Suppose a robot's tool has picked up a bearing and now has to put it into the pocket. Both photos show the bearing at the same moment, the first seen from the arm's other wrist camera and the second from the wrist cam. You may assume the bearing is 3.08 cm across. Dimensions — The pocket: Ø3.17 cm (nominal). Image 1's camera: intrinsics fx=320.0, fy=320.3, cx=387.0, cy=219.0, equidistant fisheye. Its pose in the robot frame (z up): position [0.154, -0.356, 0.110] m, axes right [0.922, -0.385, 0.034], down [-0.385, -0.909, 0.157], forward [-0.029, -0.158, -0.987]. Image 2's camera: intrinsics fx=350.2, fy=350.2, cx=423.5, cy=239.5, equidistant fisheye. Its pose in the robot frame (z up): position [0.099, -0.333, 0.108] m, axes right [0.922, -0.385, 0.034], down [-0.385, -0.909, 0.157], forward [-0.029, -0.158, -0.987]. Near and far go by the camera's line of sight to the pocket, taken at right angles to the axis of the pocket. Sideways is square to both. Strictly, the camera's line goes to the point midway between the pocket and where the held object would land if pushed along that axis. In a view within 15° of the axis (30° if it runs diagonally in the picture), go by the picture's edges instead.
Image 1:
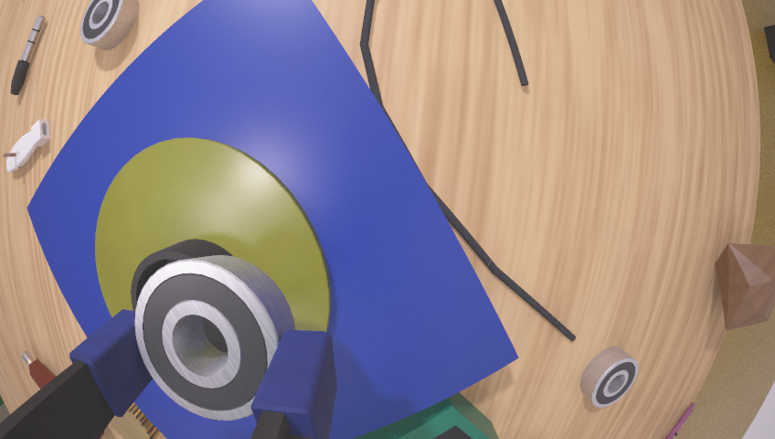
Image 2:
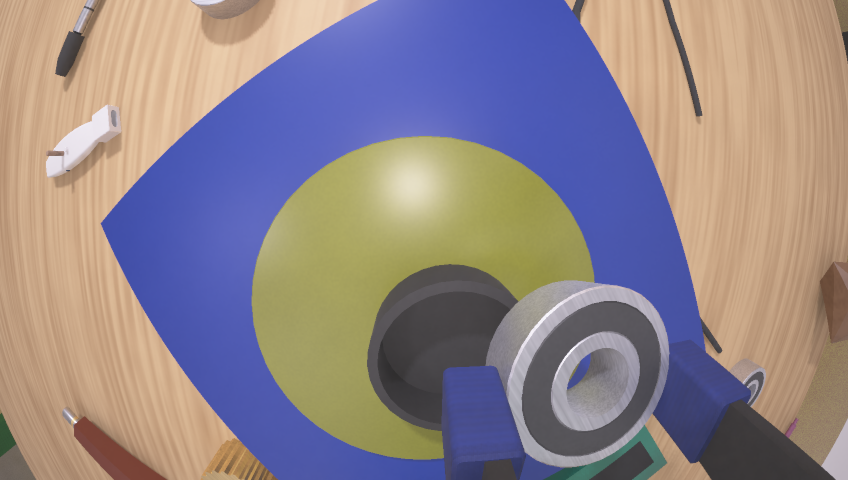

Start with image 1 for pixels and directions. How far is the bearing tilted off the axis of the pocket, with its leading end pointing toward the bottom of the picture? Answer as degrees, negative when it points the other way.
7
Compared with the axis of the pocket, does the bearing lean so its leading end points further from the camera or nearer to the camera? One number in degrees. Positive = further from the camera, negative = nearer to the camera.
9
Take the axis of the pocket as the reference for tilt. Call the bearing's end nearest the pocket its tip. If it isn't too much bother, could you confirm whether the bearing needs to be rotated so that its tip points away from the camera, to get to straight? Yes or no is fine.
No
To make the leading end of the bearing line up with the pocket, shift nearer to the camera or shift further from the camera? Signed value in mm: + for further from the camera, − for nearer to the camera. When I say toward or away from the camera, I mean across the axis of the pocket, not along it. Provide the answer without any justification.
17.5
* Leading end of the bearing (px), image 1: [226, 327]
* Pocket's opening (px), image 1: [180, 317]
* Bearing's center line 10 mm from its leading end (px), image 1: [205, 342]
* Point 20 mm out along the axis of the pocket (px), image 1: [135, 355]
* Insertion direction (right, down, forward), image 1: [-0.03, -0.16, 0.99]
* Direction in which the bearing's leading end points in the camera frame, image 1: [-0.07, 0.04, 1.00]
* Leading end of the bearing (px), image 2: [564, 362]
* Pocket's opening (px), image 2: [455, 364]
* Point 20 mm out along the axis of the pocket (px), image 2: [470, 425]
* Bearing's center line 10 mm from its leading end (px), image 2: [590, 378]
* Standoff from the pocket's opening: 9.4 mm
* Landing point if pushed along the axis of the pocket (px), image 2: [547, 341]
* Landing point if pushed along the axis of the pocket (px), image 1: [242, 309]
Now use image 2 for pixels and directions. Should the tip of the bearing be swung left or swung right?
It should be swung right.
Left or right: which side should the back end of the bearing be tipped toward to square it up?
Left
